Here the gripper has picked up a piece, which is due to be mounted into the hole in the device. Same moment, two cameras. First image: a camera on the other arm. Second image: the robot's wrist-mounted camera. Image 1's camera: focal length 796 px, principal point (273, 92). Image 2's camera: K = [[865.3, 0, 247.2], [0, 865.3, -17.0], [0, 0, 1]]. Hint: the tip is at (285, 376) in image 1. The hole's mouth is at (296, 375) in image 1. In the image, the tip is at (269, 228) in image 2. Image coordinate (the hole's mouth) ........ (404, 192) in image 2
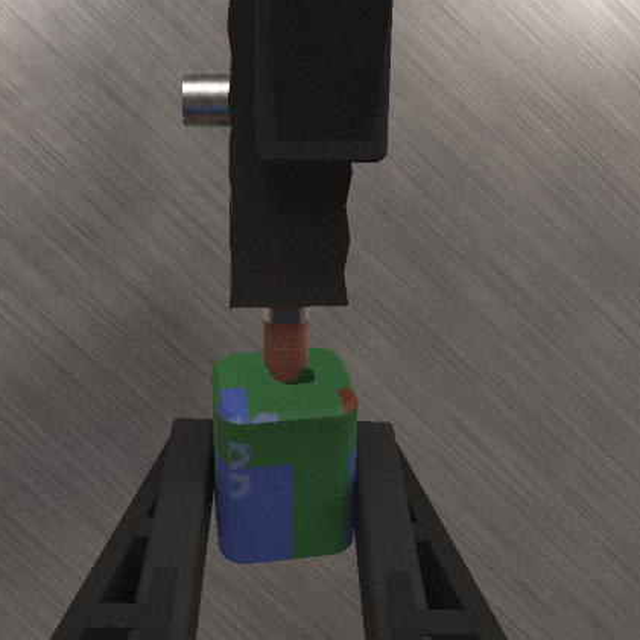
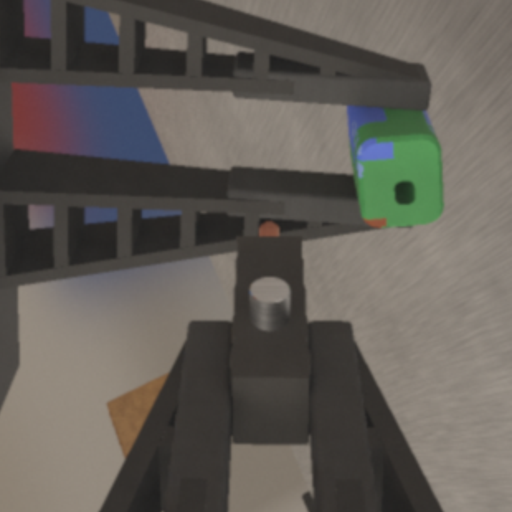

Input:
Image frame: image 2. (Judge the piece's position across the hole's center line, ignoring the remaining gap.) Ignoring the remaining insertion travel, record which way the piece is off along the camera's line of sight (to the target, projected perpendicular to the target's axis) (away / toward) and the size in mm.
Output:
Toward, 6.6 mm
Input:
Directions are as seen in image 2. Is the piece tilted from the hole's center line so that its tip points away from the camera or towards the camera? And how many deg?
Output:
0 degrees
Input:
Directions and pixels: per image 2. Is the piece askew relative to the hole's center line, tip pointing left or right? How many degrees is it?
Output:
0 degrees
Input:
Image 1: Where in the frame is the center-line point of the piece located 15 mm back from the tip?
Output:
(286, 231)
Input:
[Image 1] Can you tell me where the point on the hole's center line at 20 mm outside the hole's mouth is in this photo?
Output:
(297, 233)
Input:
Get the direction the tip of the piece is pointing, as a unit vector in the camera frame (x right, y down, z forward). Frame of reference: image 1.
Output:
[0.00, 0.97, 0.24]
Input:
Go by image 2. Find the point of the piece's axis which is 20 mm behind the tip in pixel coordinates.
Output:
(269, 311)
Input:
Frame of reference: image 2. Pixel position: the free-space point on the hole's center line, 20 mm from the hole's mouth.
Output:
(424, 260)
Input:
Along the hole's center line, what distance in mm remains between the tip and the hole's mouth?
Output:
16.0 mm
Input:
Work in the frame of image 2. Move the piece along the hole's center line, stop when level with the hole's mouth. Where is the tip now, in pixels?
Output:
(268, 177)
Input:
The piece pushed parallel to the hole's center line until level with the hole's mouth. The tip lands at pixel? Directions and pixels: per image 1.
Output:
(284, 515)
